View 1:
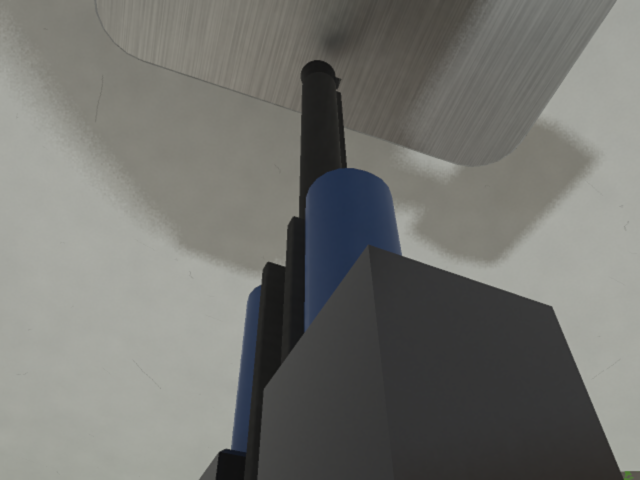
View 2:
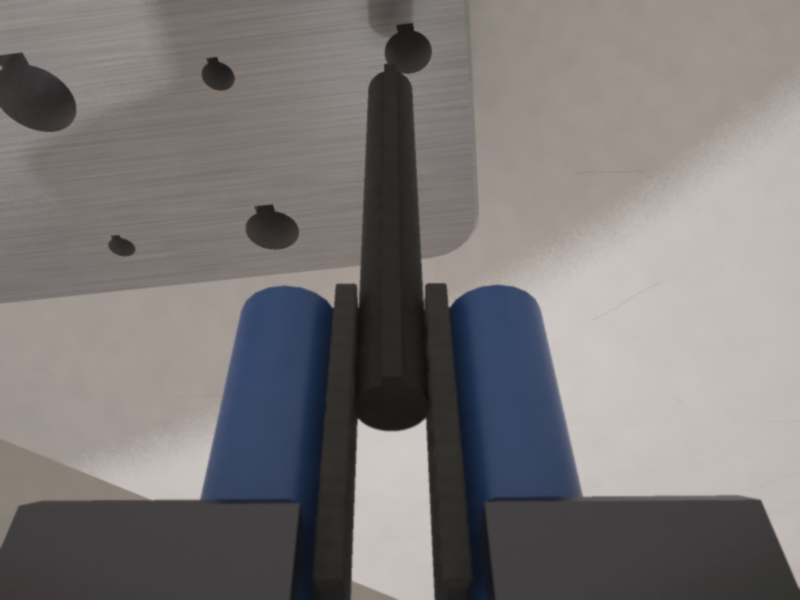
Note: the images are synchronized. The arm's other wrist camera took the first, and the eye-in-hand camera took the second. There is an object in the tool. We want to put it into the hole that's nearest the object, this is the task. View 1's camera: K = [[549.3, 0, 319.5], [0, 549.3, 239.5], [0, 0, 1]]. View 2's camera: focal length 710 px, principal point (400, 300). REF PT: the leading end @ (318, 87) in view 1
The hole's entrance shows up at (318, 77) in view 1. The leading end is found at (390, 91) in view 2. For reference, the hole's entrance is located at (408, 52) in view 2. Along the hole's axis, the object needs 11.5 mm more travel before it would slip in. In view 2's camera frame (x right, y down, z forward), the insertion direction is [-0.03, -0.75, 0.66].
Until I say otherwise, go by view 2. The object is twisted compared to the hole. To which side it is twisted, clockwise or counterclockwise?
Clockwise
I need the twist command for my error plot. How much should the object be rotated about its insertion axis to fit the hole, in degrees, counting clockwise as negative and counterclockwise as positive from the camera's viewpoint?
7°
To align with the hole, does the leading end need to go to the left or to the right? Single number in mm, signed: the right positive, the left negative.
3.3
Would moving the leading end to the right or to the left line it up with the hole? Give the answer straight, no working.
Right
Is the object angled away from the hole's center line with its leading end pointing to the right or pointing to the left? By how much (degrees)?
1° right
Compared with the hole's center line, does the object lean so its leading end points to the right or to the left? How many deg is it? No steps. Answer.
1° right
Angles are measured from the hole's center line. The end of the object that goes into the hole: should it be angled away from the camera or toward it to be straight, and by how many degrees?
Toward the camera, 6°
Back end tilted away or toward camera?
toward
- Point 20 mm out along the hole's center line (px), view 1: (309, 121)
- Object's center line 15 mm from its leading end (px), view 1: (319, 126)
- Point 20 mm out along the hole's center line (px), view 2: (413, 121)
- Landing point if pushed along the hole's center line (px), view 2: (388, 53)
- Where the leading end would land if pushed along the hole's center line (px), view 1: (323, 64)
